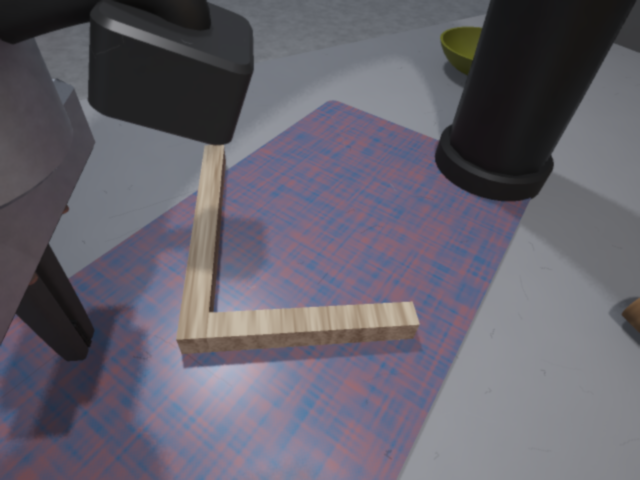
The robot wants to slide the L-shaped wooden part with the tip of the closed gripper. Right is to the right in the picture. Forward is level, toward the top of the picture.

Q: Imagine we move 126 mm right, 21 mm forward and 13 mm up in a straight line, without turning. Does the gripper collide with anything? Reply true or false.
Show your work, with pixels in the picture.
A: Path of the gripper's tip: (81, 345) to (339, 303)
Height above the table: 8 mm to 21 mm
After 43 mm, a finger hits the L-shaped wooden part at (178, 334).
Answer: true
